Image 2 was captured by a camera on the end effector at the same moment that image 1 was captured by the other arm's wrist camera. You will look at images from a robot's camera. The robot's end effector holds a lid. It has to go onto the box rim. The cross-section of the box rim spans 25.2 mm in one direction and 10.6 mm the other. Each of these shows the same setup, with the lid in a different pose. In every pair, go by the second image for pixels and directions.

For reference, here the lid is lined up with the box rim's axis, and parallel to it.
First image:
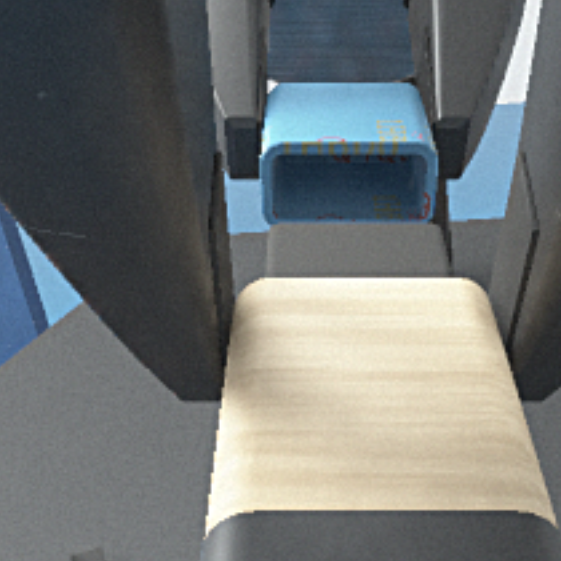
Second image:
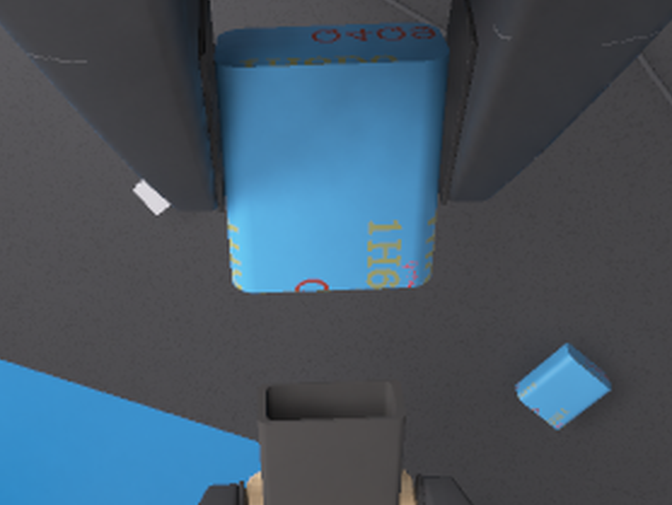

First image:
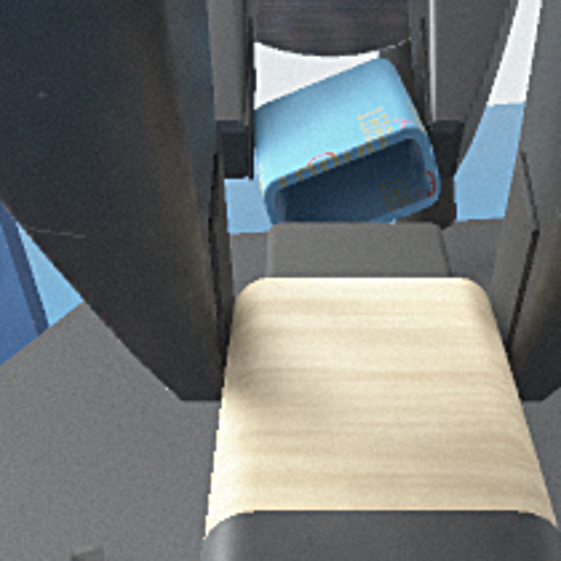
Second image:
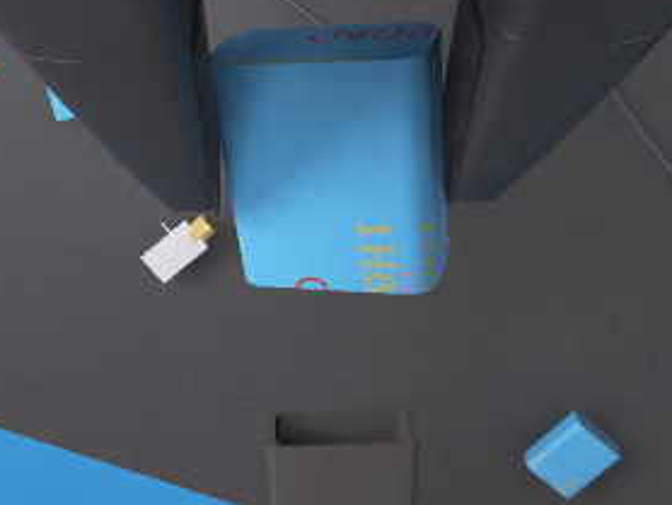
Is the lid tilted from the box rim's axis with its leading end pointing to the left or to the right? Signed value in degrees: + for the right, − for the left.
6

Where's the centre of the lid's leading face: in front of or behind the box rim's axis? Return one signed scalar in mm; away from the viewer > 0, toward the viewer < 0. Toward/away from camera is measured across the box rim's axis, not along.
1.8
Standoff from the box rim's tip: 29.2 mm

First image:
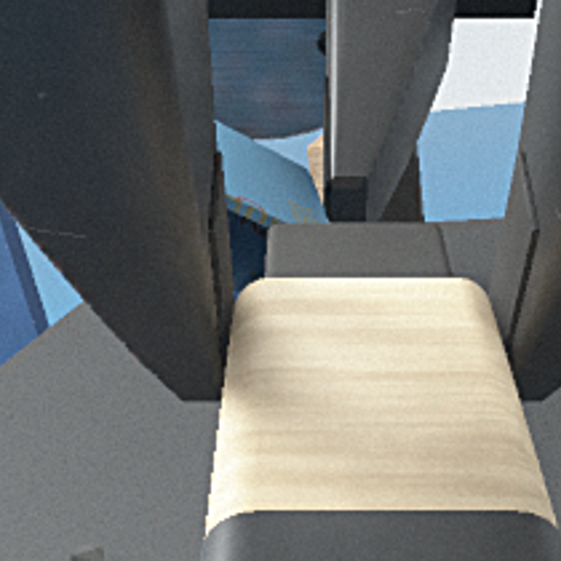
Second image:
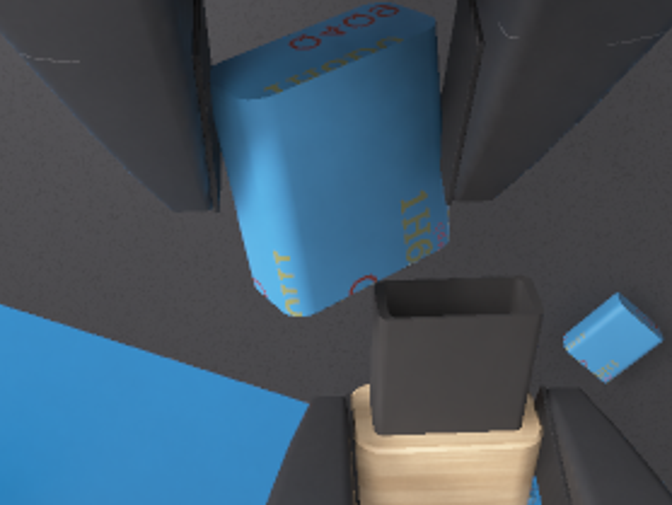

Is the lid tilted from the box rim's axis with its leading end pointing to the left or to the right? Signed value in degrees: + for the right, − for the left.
8

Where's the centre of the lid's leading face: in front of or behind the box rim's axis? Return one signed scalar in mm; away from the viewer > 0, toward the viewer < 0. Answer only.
0.0
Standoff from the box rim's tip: 5.8 mm
